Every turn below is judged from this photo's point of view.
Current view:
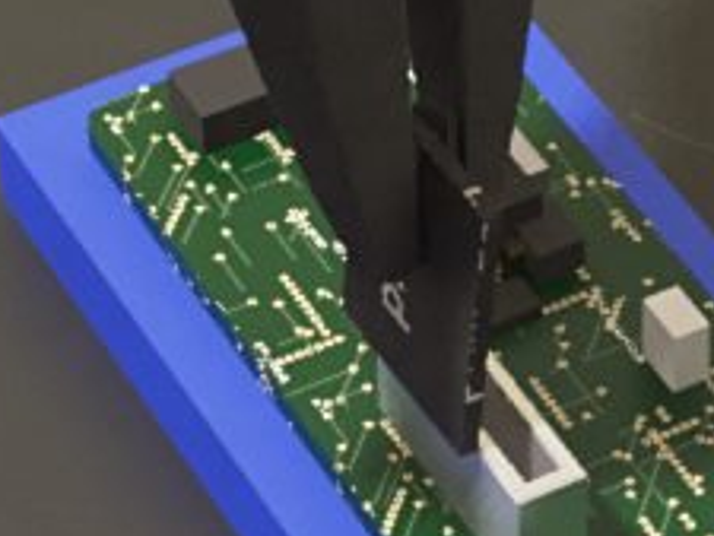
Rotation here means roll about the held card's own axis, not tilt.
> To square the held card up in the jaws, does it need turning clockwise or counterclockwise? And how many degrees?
20° counterclockwise
